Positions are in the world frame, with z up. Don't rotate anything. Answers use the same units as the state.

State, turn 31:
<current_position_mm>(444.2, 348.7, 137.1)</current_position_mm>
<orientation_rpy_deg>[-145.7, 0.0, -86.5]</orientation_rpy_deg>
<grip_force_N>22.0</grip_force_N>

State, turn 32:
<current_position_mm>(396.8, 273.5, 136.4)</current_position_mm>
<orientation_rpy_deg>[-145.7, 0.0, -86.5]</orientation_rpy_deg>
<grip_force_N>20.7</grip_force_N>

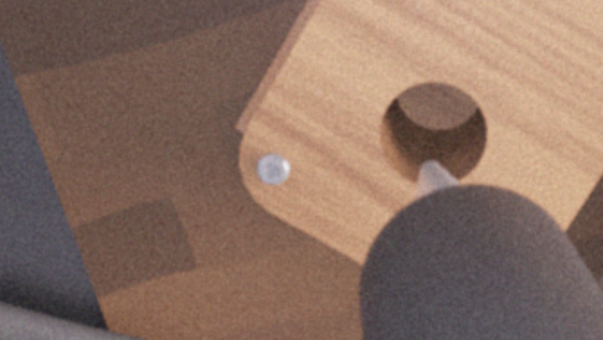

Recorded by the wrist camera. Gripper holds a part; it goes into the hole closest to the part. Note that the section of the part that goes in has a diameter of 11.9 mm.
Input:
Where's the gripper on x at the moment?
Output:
396.8
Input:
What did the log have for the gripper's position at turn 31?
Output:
(444.2, 348.7, 137.1)
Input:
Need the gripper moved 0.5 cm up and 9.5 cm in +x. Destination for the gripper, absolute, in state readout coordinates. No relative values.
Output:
(491.8, 273.5, 141.4)
